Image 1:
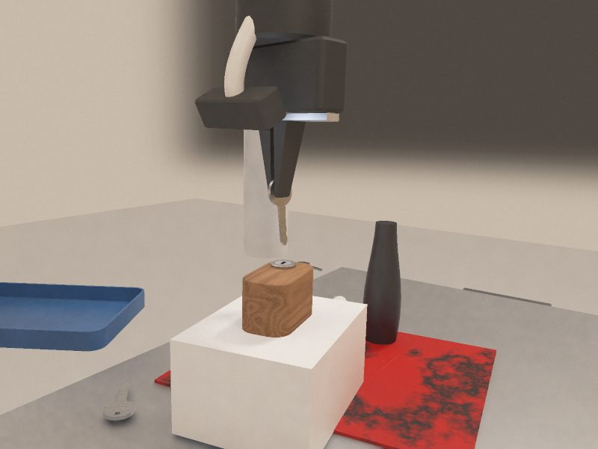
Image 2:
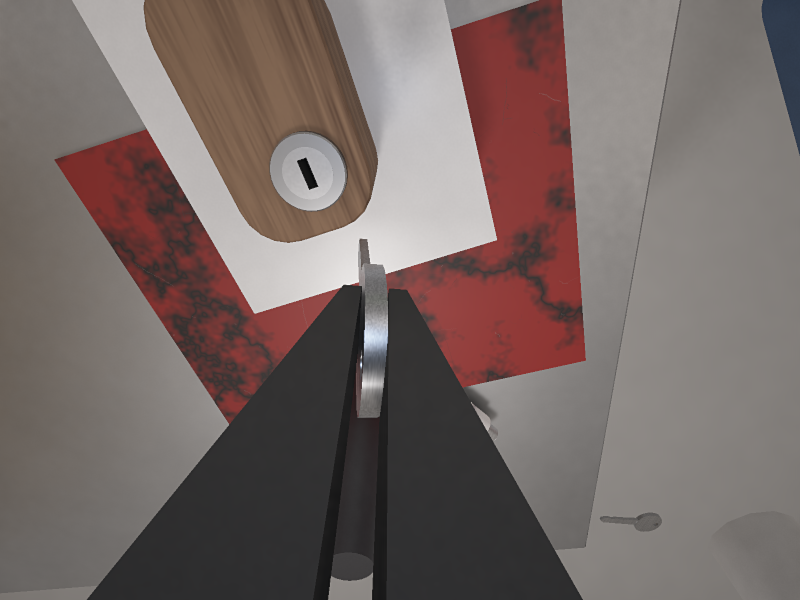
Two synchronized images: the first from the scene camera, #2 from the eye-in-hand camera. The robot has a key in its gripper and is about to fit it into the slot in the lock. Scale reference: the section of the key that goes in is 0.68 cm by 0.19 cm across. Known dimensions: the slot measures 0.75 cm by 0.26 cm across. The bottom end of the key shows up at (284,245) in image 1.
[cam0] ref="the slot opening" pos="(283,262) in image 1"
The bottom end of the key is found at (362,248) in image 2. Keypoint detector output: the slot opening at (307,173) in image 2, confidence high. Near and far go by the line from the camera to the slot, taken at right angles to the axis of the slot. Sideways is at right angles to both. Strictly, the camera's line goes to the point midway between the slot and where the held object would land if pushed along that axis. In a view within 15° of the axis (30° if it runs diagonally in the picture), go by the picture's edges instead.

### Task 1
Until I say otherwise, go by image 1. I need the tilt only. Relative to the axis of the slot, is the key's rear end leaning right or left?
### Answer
Left

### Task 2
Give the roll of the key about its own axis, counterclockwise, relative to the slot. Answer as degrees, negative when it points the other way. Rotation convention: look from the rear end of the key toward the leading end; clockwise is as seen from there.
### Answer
-24.0

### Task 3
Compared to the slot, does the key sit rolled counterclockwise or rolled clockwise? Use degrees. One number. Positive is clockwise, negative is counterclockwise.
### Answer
24.0

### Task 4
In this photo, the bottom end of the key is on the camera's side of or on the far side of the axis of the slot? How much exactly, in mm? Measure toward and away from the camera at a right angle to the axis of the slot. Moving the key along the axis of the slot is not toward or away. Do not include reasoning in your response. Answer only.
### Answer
21 mm to the far side

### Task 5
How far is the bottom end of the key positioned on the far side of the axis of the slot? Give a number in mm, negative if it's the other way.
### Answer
21

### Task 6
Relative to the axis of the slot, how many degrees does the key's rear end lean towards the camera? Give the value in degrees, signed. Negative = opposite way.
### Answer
-2.5

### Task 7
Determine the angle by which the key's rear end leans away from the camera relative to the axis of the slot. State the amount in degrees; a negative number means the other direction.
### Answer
2.5

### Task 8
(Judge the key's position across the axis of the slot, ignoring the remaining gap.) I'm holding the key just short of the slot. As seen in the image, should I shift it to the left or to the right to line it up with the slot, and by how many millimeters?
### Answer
To the left, 1 mm

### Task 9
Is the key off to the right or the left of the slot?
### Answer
It's off to the right.
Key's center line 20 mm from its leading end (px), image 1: (282,220)
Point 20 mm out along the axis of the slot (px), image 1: (283,237)
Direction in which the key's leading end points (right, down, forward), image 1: [0.08, 0.99, 0.14]
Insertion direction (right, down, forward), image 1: [-0.02, 0.98, 0.18]
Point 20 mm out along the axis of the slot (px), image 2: (288,192)
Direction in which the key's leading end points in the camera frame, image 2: [-0.11, -0.44, 0.89]
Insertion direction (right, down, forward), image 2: [-0.01, -0.47, 0.88]
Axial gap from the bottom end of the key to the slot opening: 9 mm
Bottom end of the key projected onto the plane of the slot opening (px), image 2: (364,236)
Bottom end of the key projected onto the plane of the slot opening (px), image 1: (284,256)

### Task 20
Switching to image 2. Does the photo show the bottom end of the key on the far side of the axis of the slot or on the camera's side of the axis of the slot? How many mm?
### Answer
8 mm to the far side

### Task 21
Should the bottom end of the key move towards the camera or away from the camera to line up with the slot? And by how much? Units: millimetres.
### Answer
8 mm towards
